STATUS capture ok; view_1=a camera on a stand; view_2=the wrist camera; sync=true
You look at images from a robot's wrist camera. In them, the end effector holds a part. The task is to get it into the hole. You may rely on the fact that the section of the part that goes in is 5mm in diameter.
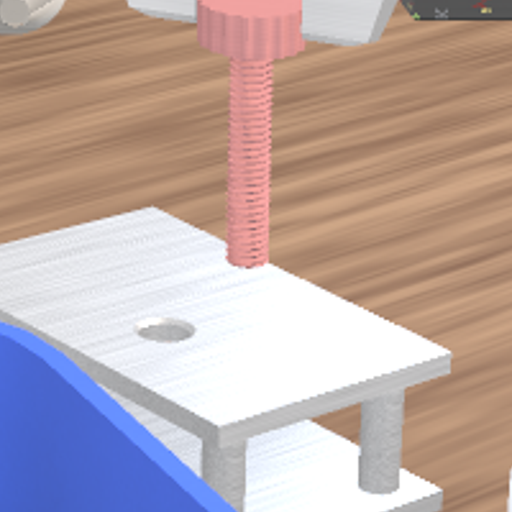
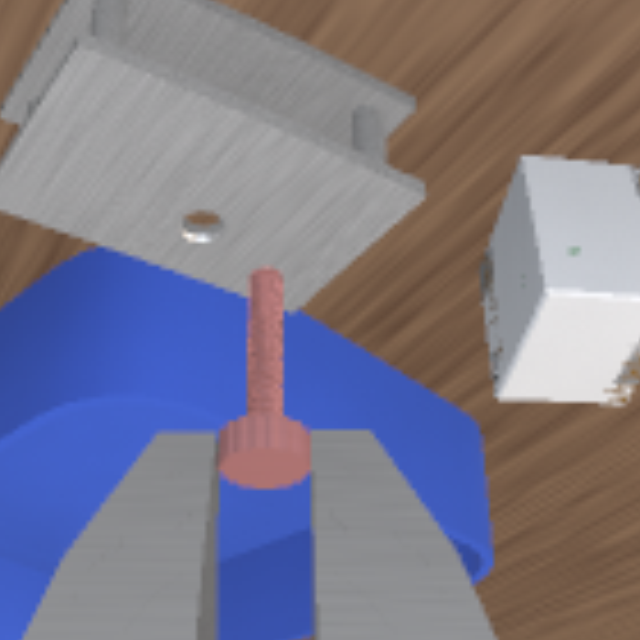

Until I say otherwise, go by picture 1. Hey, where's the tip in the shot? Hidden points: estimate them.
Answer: [247, 260]
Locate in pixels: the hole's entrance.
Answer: [164, 329]
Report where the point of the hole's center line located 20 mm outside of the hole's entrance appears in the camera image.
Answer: [166, 168]
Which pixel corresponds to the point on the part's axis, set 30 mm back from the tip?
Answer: [252, 8]
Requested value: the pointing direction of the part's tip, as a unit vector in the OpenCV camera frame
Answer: [-0.11, 0.86, 0.49]
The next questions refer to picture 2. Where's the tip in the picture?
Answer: [265, 276]
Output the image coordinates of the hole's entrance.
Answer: [202, 226]
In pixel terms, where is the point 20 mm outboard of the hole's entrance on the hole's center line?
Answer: [197, 337]
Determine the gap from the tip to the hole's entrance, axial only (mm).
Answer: 10 mm
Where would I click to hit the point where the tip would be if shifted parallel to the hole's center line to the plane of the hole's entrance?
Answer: [265, 223]
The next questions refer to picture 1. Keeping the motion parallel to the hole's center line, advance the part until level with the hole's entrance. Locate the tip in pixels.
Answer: [245, 340]
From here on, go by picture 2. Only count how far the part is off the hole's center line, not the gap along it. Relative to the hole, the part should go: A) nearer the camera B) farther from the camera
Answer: B
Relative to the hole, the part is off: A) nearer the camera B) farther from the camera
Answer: A
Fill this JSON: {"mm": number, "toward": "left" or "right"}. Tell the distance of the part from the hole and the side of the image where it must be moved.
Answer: {"mm": 9, "toward": "left"}
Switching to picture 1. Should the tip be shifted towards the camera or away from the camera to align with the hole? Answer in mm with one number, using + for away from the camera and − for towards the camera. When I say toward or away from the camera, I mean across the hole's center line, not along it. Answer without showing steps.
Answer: 2
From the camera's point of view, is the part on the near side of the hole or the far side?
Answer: The near side.
